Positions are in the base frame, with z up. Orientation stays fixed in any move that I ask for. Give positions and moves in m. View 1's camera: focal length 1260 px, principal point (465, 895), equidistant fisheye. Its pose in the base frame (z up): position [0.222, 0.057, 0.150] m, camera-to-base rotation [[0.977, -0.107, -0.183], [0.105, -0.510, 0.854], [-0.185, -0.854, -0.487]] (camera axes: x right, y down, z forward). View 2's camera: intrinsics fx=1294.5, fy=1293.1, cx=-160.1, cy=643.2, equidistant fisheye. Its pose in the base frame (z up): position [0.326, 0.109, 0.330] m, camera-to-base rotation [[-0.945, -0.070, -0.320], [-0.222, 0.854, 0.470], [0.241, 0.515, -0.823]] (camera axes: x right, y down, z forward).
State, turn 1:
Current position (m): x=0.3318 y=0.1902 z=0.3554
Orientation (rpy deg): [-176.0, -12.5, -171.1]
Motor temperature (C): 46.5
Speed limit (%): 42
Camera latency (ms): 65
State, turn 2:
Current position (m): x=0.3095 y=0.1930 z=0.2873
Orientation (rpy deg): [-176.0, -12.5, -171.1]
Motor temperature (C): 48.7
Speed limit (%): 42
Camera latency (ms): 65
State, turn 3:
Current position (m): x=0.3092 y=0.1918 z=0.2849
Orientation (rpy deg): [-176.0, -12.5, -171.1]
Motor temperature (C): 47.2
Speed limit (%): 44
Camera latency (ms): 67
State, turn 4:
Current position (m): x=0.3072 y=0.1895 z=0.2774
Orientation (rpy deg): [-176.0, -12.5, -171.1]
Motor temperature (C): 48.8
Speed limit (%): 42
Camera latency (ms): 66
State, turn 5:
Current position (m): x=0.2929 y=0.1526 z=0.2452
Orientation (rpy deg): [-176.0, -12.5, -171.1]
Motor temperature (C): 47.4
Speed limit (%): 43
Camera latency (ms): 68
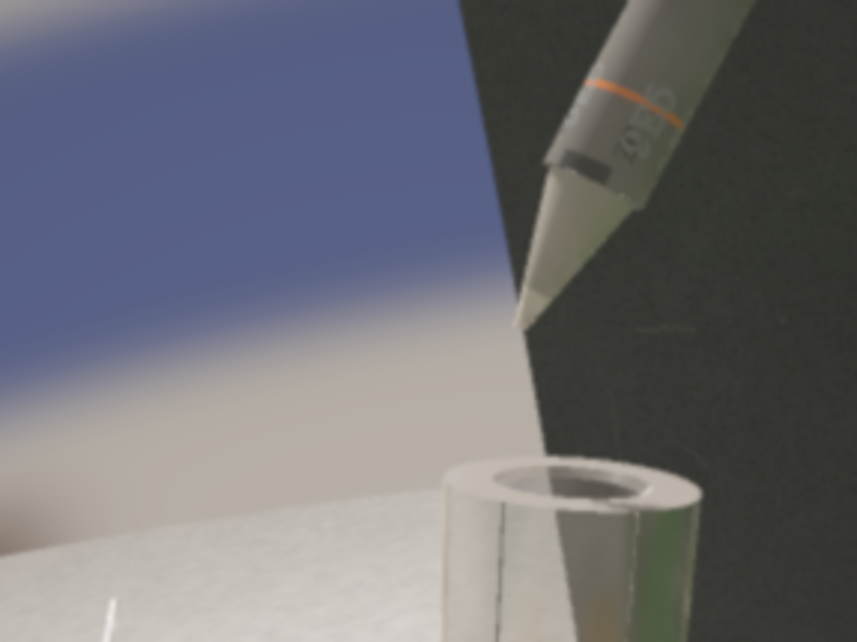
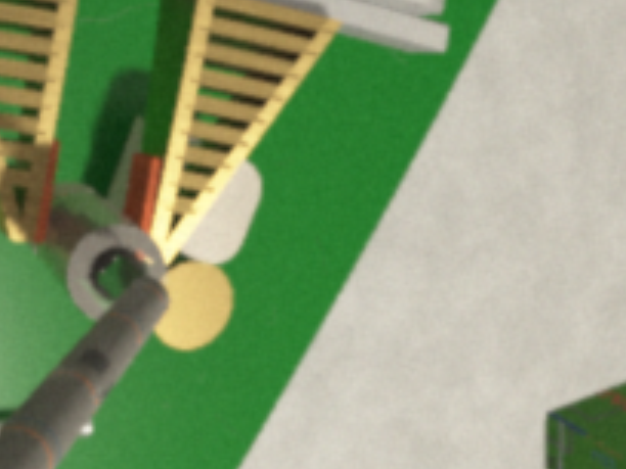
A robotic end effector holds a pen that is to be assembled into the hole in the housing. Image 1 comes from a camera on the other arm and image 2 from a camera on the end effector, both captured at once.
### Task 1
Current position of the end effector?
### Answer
x=0.2929 y=0.1526 z=0.2452
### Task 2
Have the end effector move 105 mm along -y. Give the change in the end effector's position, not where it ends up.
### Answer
x=0.0000 y=-0.1050 z=0.0000
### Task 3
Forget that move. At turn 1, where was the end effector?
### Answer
x=0.3318 y=0.1902 z=0.3554
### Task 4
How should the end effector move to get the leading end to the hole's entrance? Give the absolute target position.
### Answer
x=0.2945 y=0.1543 z=0.2338
